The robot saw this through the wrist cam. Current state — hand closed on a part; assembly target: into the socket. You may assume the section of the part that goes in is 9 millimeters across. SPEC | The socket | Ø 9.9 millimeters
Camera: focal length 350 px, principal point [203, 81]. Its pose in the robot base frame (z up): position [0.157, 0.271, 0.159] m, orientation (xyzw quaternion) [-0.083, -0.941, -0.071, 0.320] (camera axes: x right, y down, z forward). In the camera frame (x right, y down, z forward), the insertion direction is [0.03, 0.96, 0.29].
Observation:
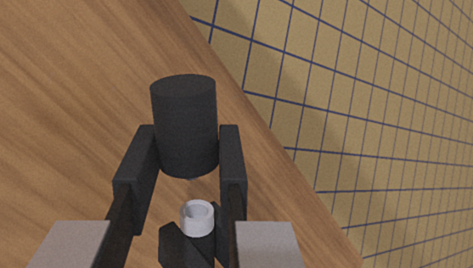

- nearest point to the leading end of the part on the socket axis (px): [195, 174]
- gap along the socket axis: 1.70 cm
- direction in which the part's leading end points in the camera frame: [0.06, 0.94, 0.33]
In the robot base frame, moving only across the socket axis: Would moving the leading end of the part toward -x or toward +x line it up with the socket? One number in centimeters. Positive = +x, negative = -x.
-0.11
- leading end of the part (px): [190, 174]
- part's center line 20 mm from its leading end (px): [186, 130]
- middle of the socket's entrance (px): [196, 210]
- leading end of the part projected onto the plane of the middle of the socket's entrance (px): [191, 209]
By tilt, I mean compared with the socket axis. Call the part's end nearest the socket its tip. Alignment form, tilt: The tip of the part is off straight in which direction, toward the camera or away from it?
The tip is off straight by 2° away from the camera.
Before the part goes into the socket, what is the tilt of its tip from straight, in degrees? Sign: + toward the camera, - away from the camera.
-2°
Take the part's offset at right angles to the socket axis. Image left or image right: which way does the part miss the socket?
Image left
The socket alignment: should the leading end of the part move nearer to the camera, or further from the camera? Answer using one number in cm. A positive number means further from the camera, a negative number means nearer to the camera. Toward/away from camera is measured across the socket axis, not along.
-0.07
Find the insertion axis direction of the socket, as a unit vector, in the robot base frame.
[0.00, 0.99, -0.14]
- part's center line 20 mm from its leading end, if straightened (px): [188, 129]
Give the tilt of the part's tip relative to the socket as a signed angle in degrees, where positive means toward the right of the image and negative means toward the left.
+2°
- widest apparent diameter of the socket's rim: 24 px
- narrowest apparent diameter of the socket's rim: 15 px
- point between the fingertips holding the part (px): [189, 147]
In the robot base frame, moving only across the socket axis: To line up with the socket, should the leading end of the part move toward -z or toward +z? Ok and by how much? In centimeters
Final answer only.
0.16 cm +z
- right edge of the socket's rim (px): [208, 209]
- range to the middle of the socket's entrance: 15.7 cm
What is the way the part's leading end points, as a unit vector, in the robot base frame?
[-0.05, 0.99, -0.15]
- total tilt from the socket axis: 3°
